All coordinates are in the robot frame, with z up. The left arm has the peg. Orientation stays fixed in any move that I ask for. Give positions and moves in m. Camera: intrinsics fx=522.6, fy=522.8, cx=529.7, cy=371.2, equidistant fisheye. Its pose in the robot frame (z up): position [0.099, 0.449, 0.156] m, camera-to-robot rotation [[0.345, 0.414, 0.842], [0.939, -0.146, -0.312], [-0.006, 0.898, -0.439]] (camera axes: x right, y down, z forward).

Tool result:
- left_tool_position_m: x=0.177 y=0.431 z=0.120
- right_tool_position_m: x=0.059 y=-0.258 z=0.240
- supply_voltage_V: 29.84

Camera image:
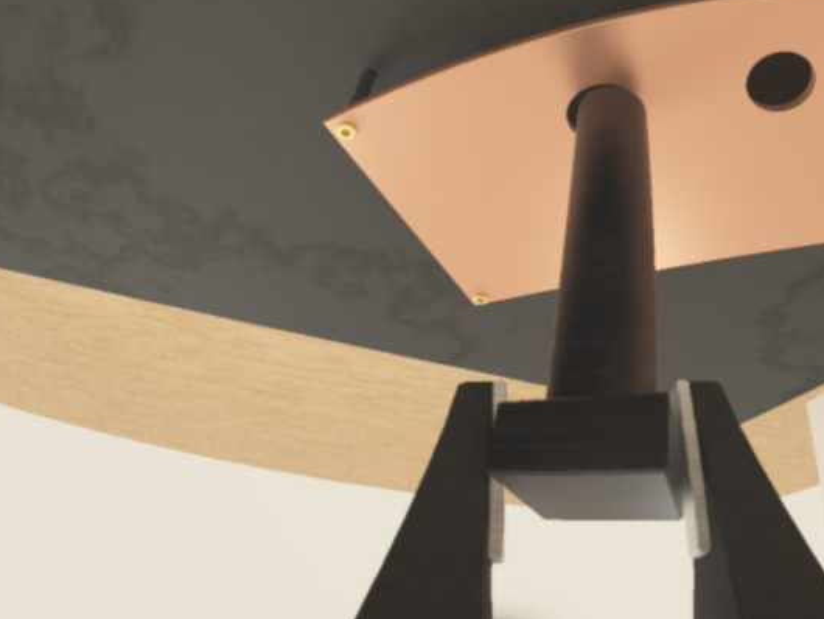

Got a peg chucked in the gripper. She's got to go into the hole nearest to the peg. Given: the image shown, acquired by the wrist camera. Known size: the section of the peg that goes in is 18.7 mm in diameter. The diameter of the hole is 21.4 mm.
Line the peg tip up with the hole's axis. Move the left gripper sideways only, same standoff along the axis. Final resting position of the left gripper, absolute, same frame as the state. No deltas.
x=0.180 y=0.428 z=0.120
